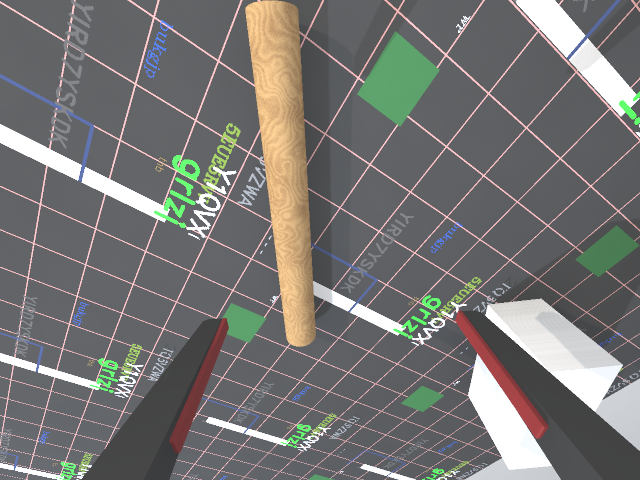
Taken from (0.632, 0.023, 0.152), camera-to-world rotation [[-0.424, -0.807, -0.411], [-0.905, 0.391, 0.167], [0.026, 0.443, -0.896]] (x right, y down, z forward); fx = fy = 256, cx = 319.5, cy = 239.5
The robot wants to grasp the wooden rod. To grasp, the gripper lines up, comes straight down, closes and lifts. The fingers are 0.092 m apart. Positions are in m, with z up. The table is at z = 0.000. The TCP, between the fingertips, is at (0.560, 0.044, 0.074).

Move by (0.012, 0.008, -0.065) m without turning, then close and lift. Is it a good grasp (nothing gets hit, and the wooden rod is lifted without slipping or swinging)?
Yes

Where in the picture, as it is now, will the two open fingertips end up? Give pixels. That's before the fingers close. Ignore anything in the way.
(238, 236) and (387, 232)
